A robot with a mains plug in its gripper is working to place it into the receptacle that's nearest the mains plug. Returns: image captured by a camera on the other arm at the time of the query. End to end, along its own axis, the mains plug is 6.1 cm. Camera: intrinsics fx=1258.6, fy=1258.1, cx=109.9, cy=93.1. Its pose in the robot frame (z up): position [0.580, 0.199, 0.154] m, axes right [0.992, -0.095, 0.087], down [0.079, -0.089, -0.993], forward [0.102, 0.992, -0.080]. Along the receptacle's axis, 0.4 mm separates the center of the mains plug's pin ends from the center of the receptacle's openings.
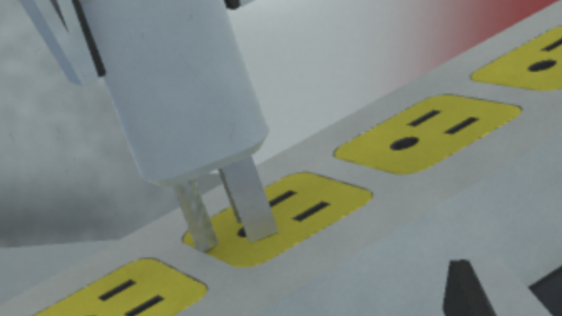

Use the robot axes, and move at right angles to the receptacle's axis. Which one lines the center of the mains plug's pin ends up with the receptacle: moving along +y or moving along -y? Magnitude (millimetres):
3 mm +y
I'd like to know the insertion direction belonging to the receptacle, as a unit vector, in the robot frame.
[0.44, 0.15, -0.89]
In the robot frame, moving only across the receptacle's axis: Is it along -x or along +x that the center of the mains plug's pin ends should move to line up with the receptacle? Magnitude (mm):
9 mm +x
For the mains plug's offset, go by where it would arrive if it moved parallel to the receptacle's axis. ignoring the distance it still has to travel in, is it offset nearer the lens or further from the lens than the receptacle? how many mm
nearer the lens, 4 mm
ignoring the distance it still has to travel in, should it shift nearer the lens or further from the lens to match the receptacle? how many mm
further from the lens, 4 mm
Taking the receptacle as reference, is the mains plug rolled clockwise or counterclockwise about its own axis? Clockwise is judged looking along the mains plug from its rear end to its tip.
clockwise
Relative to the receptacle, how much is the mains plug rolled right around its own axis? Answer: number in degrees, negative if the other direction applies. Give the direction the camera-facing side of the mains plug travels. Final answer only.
-20
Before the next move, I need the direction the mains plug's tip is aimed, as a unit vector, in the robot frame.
[0.44, 0.11, -0.89]
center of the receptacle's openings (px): [274, 216]
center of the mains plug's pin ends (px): [234, 236]
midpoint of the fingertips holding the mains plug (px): [164, 40]
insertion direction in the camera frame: [0.34, 0.90, 0.26]
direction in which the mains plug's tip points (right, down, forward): [0.35, 0.91, 0.23]
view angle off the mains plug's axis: 69 degrees
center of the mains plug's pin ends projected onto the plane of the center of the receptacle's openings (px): [235, 238]
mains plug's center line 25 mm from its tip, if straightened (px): [195, 128]
